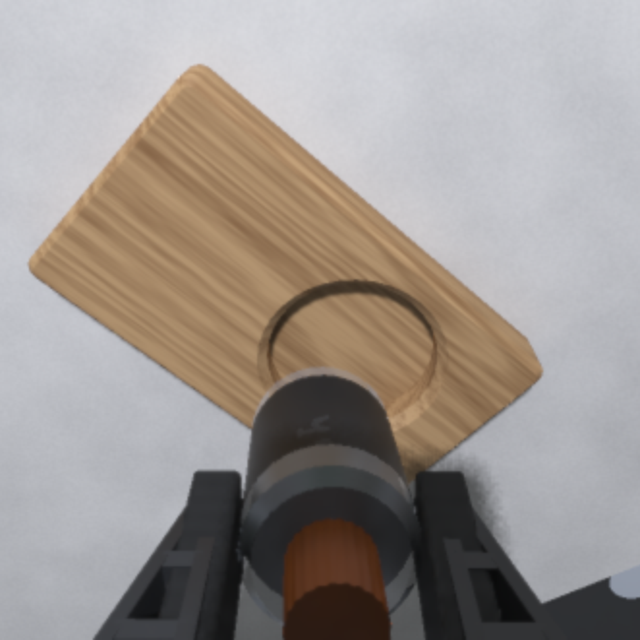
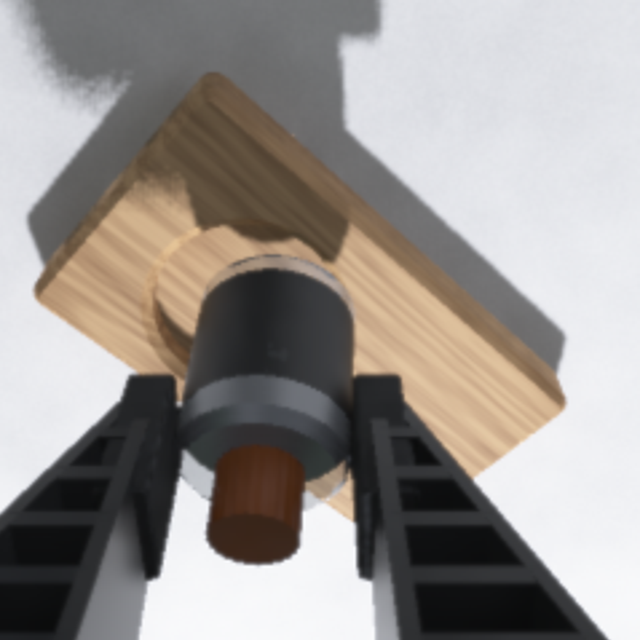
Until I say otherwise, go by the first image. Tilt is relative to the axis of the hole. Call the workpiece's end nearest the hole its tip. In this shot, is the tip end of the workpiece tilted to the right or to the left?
It's tilted to the left.

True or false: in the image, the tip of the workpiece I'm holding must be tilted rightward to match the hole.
True

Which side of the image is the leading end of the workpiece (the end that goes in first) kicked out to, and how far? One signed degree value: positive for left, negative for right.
3°

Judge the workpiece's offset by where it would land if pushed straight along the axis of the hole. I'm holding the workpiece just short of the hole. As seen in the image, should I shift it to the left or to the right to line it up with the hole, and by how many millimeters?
To the right, 7.1 mm

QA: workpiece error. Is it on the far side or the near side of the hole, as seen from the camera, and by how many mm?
Far side, 7.5 mm

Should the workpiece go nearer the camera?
Yes

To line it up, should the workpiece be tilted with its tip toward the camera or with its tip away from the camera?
Tilt it 13° with its tip toward the camera.
